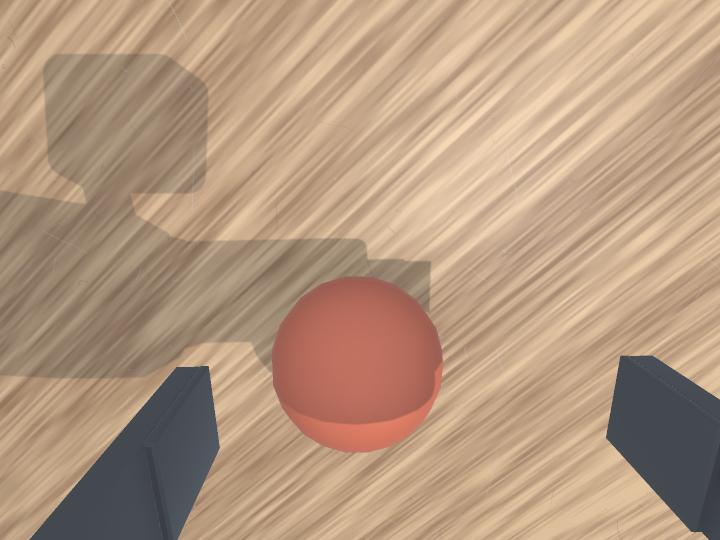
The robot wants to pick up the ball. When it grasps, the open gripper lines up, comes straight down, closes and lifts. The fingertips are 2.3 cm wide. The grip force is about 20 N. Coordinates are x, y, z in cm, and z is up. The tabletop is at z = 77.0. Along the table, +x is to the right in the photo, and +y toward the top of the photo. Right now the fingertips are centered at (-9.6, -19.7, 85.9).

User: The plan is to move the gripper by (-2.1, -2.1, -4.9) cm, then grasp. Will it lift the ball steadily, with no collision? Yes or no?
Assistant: Yes

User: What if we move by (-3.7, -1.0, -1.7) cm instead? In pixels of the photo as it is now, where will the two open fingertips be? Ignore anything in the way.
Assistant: (107, 401) and (440, 393)

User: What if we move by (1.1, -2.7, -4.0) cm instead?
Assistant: (291, 403) and (557, 396)
